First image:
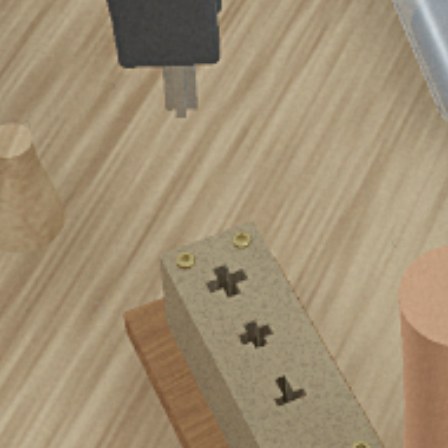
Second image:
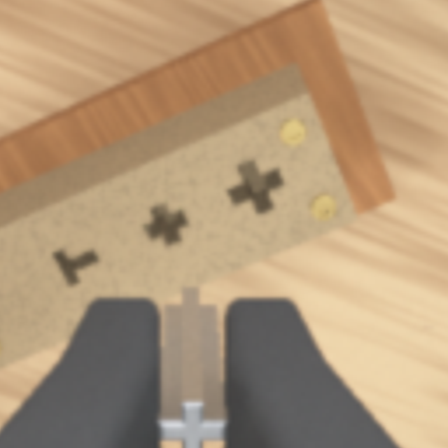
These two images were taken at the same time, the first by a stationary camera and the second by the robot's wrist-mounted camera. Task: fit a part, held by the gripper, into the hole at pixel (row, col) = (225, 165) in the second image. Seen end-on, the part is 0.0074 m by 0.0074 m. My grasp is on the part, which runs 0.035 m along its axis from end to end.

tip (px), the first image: [181, 107]
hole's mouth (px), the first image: [255, 333]
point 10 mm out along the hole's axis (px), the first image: [254, 309]
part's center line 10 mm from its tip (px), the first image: [179, 77]
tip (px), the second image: [190, 311]
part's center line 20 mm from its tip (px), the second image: [191, 375]
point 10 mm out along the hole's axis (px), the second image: [165, 242]
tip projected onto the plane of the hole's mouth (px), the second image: [188, 156]
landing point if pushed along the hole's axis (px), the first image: [202, 321]
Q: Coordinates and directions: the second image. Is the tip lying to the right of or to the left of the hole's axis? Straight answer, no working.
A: right
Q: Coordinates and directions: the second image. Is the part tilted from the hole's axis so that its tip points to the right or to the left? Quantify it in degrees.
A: 0°
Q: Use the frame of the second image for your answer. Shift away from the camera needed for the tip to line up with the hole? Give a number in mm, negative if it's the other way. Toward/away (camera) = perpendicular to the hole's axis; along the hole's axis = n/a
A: 13.9
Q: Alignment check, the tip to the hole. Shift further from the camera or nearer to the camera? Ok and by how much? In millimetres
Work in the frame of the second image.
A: further, 13.9 mm
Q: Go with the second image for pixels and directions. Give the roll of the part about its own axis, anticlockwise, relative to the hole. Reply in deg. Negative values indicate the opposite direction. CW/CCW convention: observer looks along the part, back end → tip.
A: -24
